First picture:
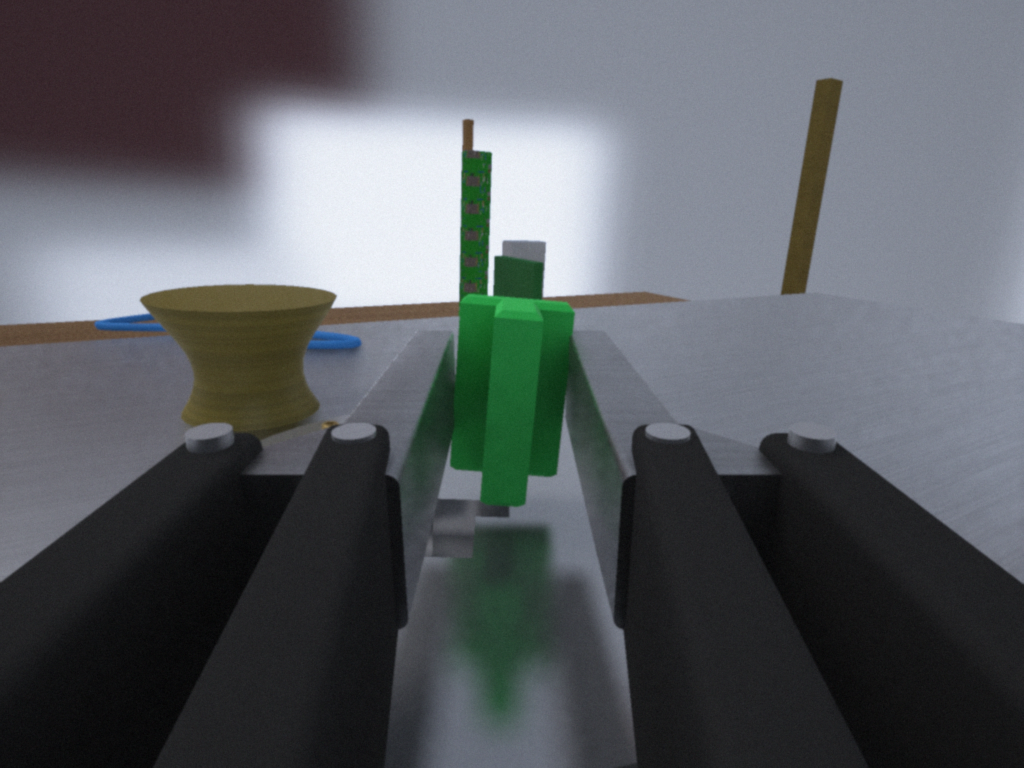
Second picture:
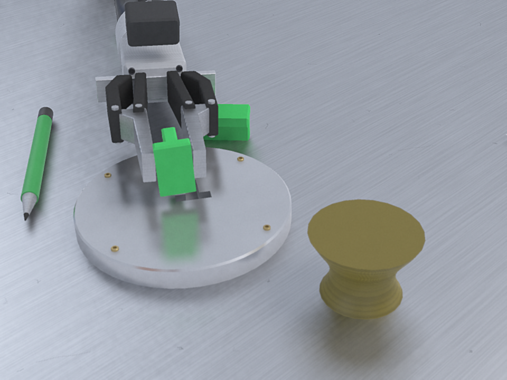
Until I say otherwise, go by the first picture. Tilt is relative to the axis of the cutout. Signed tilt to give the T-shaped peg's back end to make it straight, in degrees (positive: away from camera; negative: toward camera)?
-2°

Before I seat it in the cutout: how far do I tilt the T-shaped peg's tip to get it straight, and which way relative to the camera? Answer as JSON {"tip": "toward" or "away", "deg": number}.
{"tip": "away", "deg": 2}

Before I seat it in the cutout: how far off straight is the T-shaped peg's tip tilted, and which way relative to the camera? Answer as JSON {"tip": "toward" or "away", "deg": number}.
{"tip": "toward", "deg": 2}

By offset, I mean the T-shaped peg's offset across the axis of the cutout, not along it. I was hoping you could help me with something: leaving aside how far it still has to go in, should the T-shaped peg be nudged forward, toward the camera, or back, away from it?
forward

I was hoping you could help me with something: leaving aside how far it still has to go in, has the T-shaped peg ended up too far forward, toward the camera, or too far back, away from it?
back

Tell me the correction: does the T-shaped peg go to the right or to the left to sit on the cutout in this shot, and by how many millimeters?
To the left, 10 millimeters

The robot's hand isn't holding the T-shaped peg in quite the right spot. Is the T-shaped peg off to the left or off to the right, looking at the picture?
It's off to the right.

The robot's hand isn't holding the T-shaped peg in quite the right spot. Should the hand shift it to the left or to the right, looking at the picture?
It should shift it to the left.

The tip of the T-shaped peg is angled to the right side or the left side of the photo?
It is angled to the left side.
